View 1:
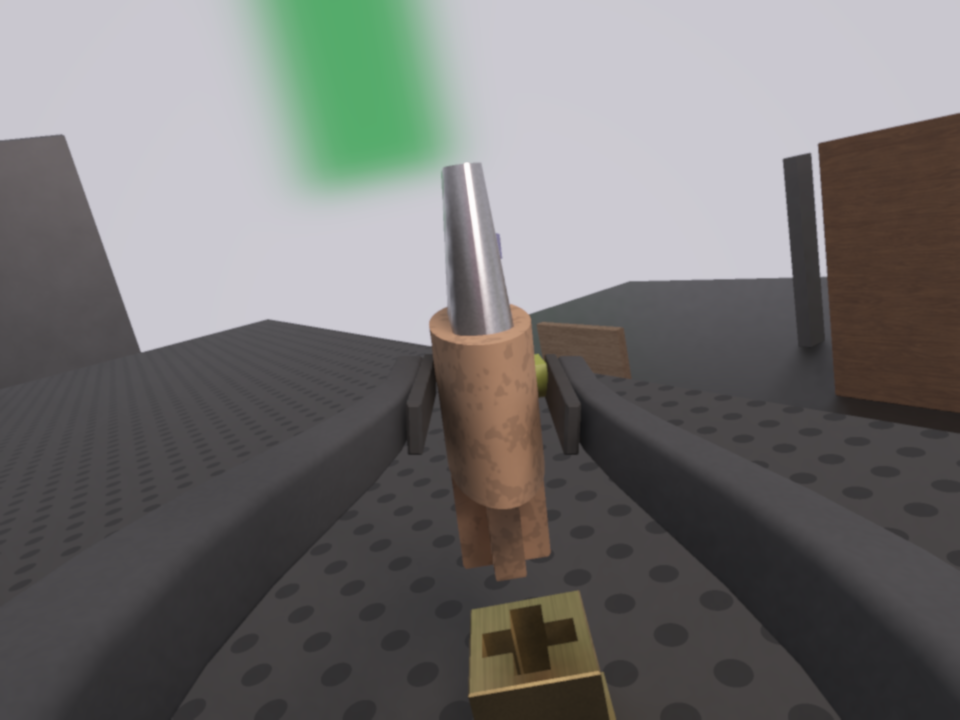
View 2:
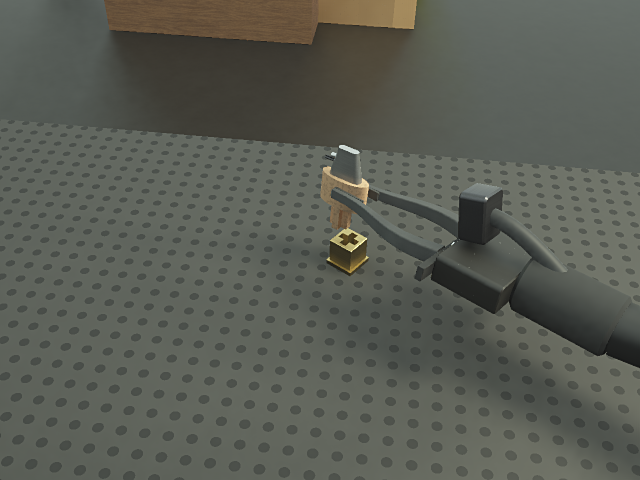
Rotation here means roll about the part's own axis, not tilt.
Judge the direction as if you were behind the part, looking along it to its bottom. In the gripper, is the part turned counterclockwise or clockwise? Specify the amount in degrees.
Counterclockwise, 5°
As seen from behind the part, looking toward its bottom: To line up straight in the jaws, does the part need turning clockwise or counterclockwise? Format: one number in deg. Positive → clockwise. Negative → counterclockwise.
5
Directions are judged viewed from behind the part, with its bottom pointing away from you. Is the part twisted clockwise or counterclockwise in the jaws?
Counterclockwise
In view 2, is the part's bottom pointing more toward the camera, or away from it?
Away
